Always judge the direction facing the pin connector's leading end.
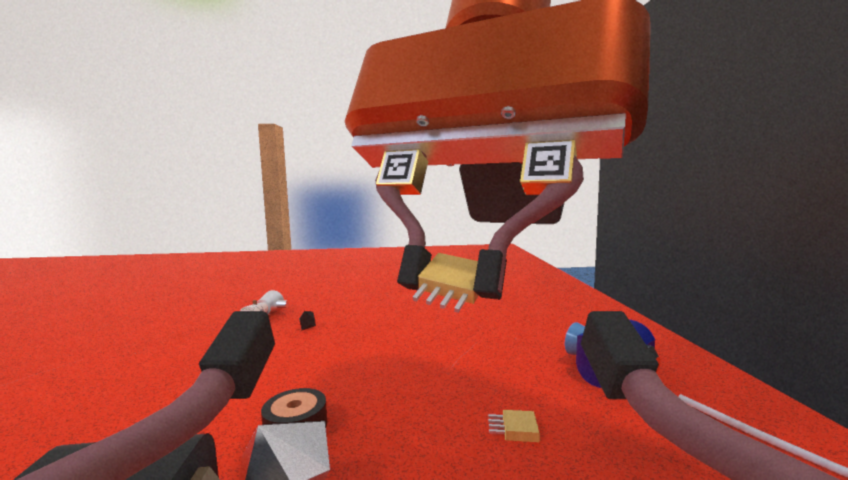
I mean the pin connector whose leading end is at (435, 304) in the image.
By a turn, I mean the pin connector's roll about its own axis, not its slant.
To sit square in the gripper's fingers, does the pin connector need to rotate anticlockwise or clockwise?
anticlockwise
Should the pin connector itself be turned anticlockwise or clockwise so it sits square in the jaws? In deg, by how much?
9° anticlockwise
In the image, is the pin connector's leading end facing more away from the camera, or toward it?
toward
